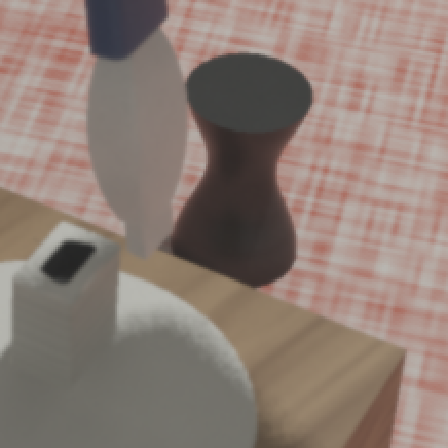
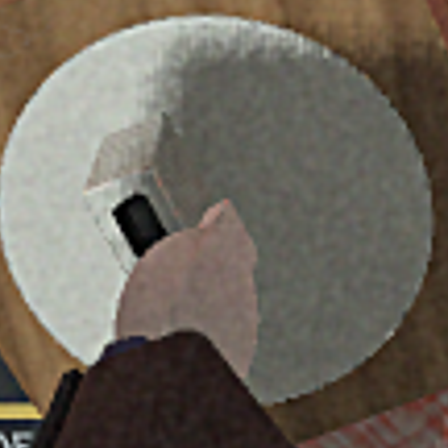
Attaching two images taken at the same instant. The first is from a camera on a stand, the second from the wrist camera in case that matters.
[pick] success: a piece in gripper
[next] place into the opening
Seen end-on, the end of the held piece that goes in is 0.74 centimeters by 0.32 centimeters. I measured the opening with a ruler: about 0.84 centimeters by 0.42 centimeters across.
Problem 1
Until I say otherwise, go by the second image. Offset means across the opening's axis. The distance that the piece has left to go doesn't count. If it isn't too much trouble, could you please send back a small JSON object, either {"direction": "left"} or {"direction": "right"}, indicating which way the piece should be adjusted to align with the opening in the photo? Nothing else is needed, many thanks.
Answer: {"direction": "left"}

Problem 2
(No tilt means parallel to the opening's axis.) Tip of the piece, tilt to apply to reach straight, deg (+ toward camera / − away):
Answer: -4°

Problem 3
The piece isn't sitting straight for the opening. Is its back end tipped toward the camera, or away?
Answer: Away

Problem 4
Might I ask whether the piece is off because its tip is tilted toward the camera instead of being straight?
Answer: Yes

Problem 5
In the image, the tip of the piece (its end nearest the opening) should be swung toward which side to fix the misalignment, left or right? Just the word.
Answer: left

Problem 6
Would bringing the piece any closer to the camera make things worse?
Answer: Yes

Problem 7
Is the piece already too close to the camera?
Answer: Yes
